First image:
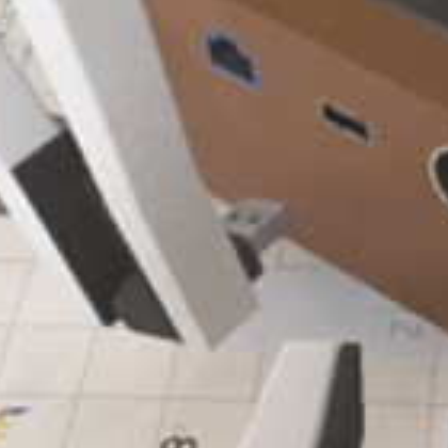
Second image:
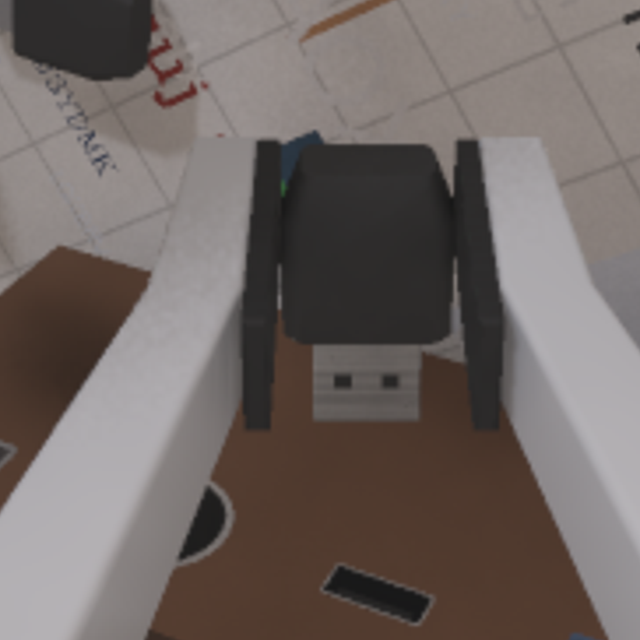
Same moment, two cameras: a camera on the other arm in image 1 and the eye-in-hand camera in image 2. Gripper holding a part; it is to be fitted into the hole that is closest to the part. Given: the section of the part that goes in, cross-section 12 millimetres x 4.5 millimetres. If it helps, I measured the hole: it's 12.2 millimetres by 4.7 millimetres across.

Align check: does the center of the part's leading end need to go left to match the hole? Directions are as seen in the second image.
no
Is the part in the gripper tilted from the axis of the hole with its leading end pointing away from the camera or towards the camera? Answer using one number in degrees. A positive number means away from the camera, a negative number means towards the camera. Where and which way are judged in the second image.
1
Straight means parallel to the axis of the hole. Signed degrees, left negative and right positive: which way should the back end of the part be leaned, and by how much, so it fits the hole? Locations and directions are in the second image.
+2°
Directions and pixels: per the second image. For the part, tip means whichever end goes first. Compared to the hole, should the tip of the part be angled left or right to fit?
Left.
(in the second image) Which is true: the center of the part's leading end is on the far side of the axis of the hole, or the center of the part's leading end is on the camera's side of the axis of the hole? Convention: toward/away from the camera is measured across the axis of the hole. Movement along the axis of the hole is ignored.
far side
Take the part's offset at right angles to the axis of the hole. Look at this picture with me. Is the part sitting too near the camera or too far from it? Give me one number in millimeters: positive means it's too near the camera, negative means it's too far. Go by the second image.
-2.3 mm
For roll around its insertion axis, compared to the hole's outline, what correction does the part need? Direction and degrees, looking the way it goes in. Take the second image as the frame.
Clockwise 25°
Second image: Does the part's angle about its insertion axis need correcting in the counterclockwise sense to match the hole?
No.
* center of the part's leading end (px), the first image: (270,209)
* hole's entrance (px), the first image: (345,121)
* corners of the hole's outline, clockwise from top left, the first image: (320,99), (369,125), (371,143), (322,117)
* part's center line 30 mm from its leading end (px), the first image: (153,311)
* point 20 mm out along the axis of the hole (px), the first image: (274,182)
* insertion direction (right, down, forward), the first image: [0.59, -0.60, 0.54]
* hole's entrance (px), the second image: (377,594)
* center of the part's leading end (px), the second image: (366,409)
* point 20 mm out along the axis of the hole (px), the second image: (385,458)
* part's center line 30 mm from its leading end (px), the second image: (367,181)
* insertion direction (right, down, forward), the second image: [-0.04, 0.91, 0.42]
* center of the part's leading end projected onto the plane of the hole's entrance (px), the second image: (357,579)
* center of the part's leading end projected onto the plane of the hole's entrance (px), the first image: (358,133)
